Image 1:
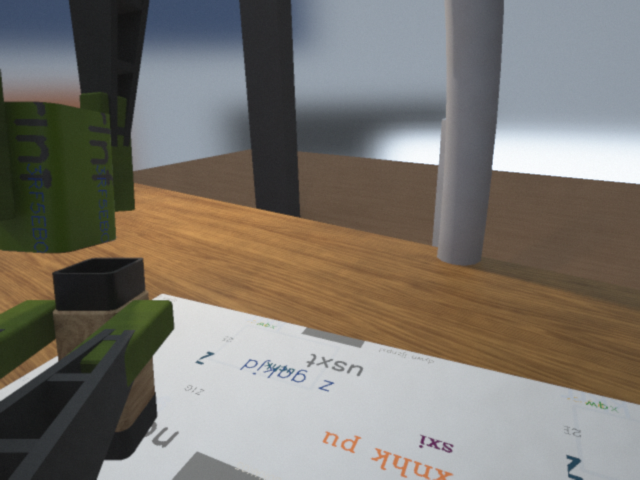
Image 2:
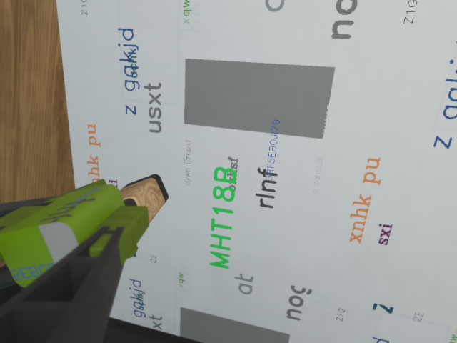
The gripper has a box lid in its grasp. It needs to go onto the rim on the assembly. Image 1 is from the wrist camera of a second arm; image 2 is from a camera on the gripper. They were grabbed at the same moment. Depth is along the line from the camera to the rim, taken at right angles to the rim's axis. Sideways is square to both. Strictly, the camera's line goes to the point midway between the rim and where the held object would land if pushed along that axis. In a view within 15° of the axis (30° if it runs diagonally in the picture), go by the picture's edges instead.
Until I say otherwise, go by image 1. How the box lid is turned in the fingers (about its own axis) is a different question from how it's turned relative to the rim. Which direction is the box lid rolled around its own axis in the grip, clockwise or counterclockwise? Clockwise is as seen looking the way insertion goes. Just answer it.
counterclockwise
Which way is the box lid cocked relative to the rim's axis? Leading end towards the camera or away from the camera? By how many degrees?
away, 1°
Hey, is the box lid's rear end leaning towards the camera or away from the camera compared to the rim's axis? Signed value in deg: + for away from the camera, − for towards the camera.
-1
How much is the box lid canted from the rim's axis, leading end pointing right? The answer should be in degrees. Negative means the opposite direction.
-1
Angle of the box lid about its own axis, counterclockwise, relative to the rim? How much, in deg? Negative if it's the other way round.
-8
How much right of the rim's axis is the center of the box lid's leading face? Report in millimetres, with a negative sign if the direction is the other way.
-8.6
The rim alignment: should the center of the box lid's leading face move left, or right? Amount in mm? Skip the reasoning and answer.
right, 8.6 mm
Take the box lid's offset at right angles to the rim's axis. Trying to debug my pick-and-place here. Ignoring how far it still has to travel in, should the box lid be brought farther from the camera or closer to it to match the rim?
Closer
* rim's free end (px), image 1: (101, 264)
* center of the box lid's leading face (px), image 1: (62, 244)
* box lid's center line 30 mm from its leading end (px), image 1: (53, 127)
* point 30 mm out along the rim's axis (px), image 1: (91, 149)
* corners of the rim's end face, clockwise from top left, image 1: (47, 274), (92, 257), (146, 257), (112, 274)
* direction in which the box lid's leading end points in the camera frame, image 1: [-0.03, 0.98, 0.18]
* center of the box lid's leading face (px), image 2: (96, 210)
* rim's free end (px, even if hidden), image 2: (111, 227)
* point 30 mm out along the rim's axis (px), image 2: (73, 265)
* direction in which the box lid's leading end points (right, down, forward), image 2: [0.06, -0.29, 0.96]
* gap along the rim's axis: 5.5 mm
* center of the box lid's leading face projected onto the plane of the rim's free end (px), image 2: (102, 205)
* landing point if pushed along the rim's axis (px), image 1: (64, 264)
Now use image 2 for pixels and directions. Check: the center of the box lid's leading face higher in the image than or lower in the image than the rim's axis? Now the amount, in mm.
higher, 9.5 mm
